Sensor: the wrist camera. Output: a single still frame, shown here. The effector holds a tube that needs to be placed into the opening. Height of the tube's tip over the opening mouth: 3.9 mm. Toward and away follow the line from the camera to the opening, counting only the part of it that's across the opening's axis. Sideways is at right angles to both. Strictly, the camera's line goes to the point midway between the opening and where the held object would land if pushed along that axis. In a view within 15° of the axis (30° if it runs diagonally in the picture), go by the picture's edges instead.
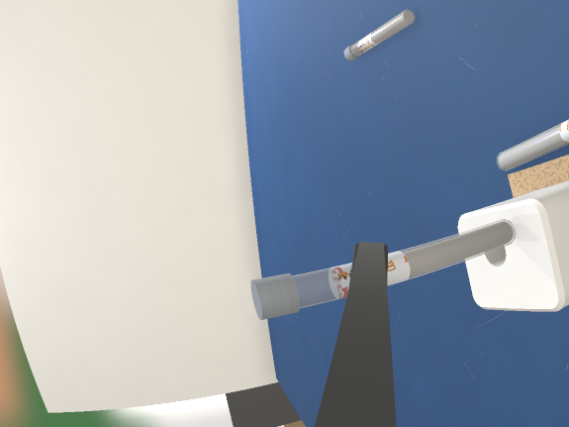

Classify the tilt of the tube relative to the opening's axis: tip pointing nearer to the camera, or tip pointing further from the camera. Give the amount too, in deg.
1 degree nearer
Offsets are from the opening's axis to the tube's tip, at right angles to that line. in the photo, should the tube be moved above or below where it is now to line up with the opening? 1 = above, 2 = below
2
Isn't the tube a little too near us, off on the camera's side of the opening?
Yes
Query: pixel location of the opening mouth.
[494, 251]
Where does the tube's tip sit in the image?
[507, 231]
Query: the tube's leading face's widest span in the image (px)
24
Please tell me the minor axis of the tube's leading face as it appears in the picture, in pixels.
16
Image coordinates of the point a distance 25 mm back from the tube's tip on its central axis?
[456, 248]
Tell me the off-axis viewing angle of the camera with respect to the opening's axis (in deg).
51
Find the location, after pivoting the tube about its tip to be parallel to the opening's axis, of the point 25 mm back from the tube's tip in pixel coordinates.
[457, 249]
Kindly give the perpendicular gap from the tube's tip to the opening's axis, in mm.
17
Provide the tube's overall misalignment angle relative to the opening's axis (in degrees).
1
